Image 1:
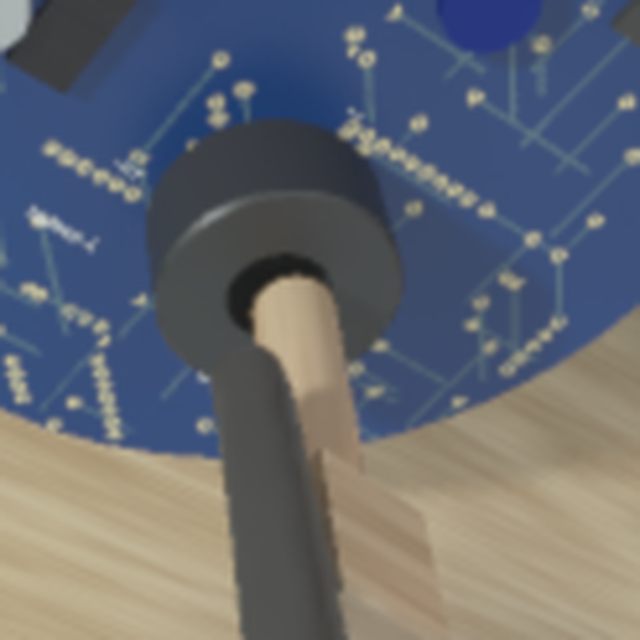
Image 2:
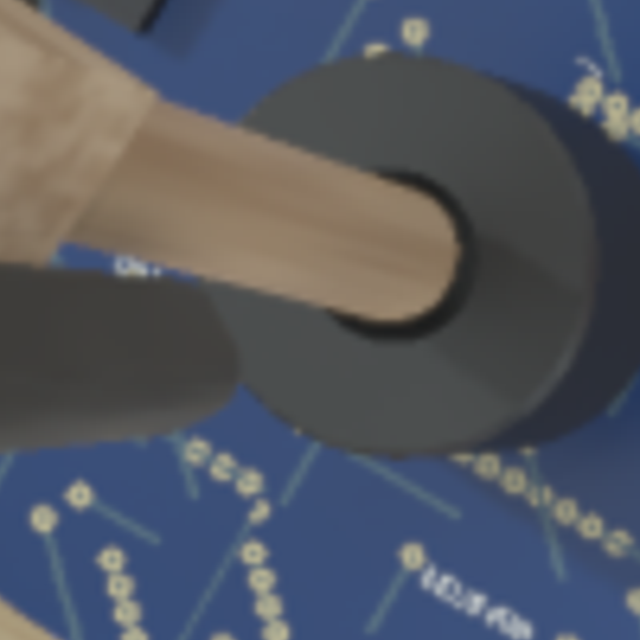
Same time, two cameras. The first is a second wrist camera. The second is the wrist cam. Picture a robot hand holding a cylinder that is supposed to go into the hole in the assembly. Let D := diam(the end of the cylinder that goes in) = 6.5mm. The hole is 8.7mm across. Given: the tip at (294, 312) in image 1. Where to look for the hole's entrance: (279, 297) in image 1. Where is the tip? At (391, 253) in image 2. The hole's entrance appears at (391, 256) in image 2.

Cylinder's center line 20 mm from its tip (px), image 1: (316, 458)
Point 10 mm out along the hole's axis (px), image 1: (295, 376)
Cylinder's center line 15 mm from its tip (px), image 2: (201, 196)
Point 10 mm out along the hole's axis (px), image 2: (287, 243)
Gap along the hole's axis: 2 mm
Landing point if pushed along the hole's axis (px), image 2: (410, 256)
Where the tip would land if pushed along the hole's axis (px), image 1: (290, 297)

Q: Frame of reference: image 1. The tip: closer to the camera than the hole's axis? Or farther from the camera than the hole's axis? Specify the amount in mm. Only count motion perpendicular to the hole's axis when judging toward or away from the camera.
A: 0 mm

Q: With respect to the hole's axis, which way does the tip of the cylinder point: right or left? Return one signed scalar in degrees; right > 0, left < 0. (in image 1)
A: 2

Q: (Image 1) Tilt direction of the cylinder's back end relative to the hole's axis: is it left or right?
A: Left

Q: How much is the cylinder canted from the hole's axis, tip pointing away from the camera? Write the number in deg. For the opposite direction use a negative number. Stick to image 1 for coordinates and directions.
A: 7

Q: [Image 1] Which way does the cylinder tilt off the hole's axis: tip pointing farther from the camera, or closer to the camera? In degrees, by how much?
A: 7° farther

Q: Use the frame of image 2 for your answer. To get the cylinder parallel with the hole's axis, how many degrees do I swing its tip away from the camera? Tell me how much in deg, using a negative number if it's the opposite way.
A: 5

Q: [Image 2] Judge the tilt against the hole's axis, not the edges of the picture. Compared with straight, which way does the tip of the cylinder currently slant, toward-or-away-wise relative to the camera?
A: Toward the camera

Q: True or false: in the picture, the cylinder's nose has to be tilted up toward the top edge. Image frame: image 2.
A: True

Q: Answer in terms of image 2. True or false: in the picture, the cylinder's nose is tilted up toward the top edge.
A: False
